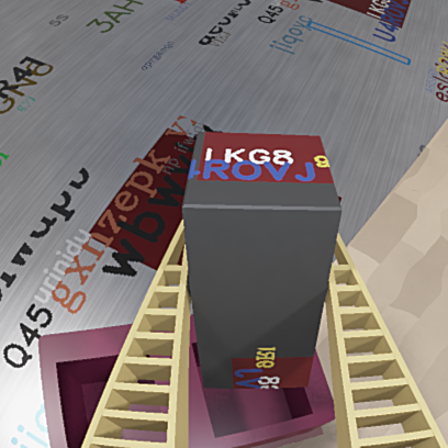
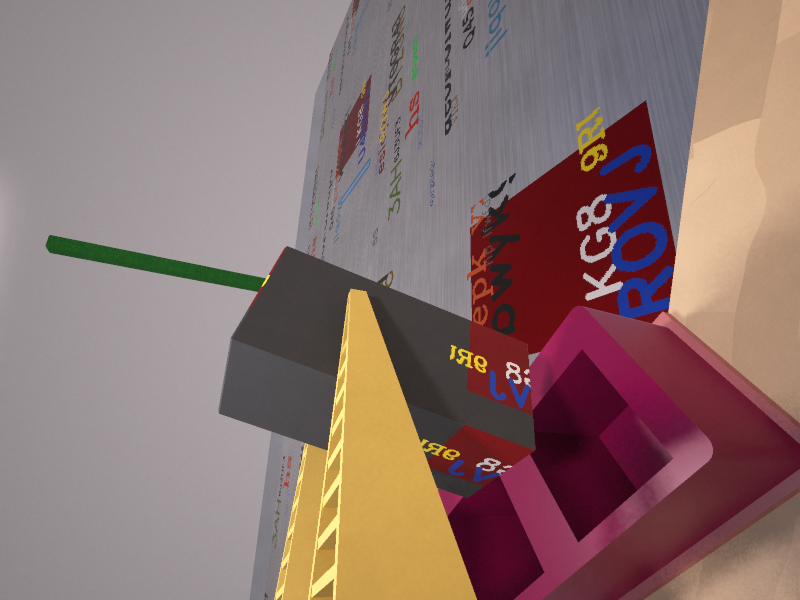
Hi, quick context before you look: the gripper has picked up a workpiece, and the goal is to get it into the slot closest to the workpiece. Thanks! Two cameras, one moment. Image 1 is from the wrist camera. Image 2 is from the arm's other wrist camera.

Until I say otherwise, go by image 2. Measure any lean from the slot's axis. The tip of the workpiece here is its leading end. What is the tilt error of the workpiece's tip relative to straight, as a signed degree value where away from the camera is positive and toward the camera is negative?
-13°

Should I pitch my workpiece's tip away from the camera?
Yes.

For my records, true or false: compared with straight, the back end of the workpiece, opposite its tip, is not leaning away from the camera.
False

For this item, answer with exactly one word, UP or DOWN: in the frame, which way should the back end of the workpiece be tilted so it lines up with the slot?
DOWN

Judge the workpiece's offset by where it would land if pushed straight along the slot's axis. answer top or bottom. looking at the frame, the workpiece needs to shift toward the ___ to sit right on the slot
bottom

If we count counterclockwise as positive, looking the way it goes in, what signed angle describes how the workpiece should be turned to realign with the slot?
14°

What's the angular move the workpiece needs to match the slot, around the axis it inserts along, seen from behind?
14 degrees counterclockwise

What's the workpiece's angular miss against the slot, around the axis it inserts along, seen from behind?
14 degrees clockwise

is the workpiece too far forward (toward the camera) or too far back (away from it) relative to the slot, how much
too far back, 3.7 mm

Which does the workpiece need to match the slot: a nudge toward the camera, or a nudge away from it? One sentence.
It needs a nudge toward the camera.
